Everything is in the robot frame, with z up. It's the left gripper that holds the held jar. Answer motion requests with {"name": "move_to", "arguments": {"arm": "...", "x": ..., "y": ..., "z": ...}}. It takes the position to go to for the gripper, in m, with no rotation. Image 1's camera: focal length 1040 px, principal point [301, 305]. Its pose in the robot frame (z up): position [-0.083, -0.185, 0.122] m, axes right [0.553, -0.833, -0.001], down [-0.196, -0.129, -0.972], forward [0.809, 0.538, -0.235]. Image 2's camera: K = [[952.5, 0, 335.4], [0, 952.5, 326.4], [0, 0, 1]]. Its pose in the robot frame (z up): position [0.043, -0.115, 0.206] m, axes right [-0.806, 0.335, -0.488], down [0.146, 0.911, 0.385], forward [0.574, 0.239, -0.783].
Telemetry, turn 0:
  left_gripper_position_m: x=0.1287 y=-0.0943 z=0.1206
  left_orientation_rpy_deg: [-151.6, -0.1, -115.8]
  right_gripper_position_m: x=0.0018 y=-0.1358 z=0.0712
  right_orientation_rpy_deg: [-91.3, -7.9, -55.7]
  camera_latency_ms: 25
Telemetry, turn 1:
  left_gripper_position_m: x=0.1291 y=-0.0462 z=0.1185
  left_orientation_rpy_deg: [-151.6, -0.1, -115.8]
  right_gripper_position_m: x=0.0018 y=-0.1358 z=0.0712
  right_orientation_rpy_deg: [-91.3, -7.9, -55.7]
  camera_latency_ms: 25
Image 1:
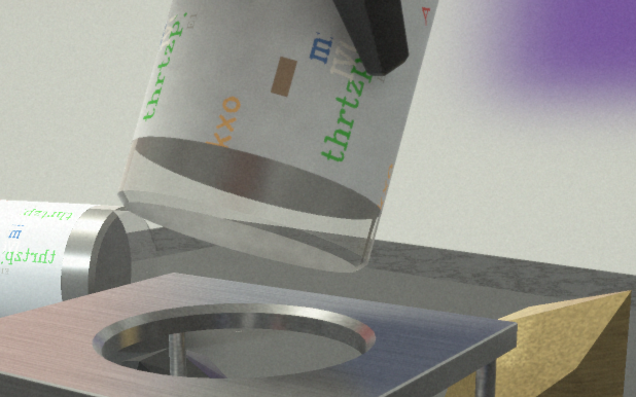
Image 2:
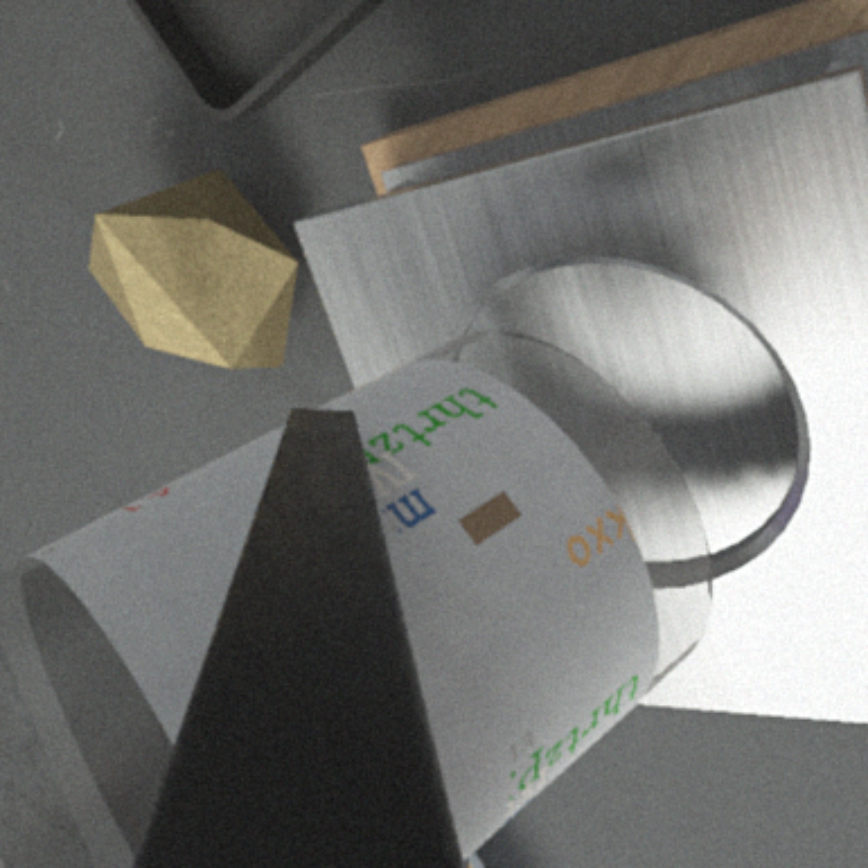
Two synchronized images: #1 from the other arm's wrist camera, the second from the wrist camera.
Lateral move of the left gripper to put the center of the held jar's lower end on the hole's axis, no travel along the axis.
{"name": "move_to", "arguments": {"arm": "left", "x": 0.1267, "y": -0.0459, "z": 0.1185}}
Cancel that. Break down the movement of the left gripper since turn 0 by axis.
x=0.0004 y=0.0481 z=-0.0021
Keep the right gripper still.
{"name": "move_to", "arguments": {"arm": "right", "x": 0.0018, "y": -0.1358, "z": 0.0712}}
